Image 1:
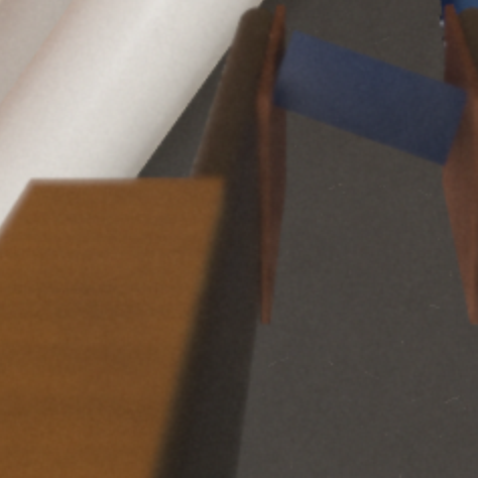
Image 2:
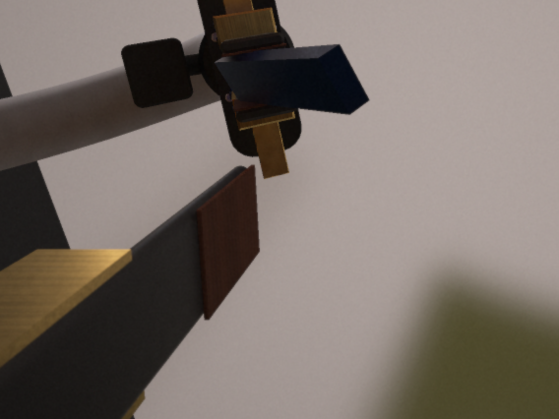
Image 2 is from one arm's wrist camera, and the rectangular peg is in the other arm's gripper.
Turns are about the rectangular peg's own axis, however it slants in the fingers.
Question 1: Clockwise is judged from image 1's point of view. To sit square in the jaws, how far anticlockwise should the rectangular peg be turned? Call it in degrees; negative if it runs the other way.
19

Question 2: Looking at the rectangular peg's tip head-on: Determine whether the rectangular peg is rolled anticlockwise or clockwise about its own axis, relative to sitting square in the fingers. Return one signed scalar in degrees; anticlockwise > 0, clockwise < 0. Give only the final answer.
19

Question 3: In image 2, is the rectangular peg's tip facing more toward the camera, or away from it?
toward
